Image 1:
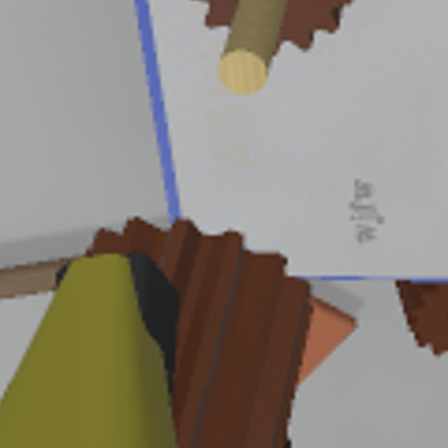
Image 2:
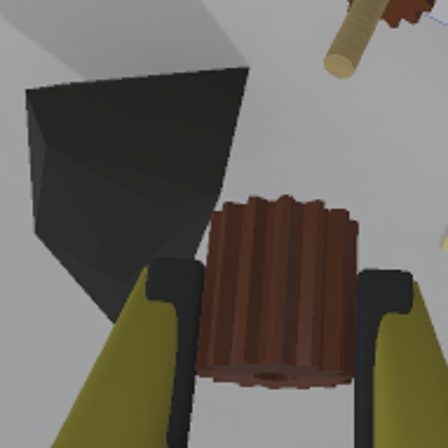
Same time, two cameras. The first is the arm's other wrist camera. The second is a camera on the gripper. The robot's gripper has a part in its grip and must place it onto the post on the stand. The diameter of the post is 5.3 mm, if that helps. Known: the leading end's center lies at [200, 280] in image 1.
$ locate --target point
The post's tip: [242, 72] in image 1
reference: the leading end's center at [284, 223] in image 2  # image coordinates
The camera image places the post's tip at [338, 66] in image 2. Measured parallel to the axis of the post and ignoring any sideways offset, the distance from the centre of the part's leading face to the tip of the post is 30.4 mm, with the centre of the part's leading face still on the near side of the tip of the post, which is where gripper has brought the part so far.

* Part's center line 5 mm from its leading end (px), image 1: [186, 330]
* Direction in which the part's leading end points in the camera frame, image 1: [0.21, -0.84, 0.50]
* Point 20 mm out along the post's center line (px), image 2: [292, 159]
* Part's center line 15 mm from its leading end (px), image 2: [278, 330]
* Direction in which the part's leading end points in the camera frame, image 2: [0.04, -0.92, 0.39]
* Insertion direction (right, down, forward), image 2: [0.35, -0.77, 0.54]
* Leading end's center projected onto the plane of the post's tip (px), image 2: [356, 73]
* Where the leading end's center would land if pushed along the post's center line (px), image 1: [249, 97]
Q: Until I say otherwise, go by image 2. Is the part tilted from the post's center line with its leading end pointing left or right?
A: Left
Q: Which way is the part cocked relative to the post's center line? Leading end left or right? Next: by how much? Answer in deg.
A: Left, 21°
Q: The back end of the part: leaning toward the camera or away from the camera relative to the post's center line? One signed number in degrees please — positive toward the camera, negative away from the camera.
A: -7
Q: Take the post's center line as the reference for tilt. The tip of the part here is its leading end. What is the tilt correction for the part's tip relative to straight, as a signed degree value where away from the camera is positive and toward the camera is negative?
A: +7°
